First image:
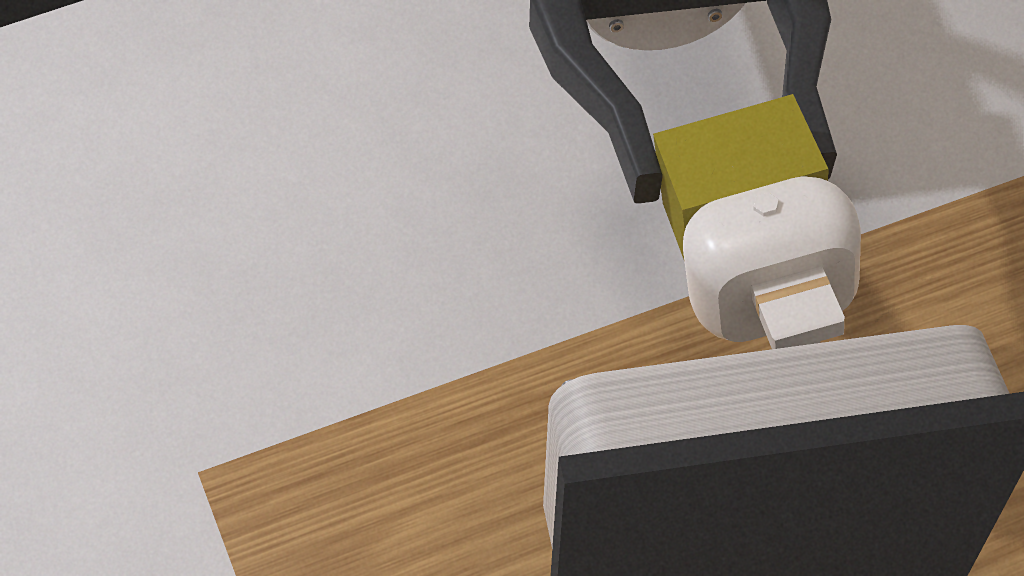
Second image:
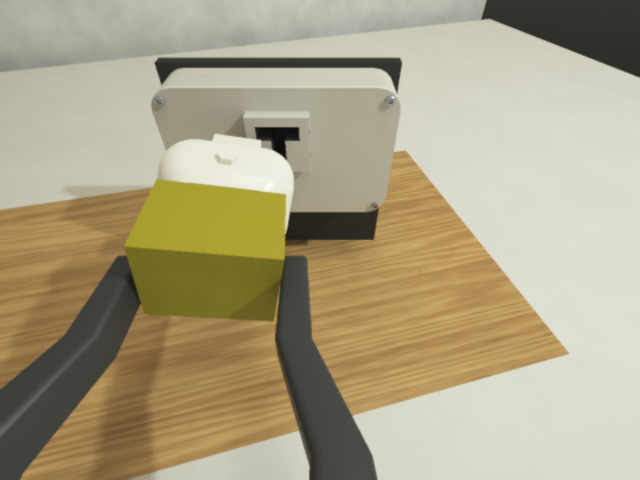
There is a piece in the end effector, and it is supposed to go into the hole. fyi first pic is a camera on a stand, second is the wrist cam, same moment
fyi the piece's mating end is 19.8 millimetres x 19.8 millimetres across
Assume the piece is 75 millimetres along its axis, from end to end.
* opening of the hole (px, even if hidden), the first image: (754, 388)
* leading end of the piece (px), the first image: (809, 350)
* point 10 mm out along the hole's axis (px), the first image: (744, 357)
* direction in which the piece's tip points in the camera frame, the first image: [0.22, 0.77, -0.60]
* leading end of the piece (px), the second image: (238, 155)
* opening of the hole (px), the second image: (278, 146)
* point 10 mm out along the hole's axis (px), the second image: (276, 158)
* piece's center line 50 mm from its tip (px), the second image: (221, 232)
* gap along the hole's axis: 9.1 mm
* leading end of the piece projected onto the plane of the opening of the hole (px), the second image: (241, 145)
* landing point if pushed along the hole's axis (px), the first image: (819, 377)

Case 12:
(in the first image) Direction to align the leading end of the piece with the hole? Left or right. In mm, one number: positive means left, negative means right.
17.1

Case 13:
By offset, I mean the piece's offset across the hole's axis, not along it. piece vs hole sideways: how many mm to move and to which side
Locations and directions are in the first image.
17.1 mm, left

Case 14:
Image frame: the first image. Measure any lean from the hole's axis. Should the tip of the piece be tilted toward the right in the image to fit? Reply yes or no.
no

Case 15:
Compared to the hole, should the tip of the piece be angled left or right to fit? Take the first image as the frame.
Left.

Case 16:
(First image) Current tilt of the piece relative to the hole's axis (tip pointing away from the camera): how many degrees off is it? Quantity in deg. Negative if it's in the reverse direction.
1

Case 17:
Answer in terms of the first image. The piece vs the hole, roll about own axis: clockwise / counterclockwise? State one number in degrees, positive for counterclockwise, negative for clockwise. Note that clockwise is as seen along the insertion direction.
-11

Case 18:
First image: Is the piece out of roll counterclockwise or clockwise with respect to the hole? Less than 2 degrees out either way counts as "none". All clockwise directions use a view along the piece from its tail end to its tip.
clockwise
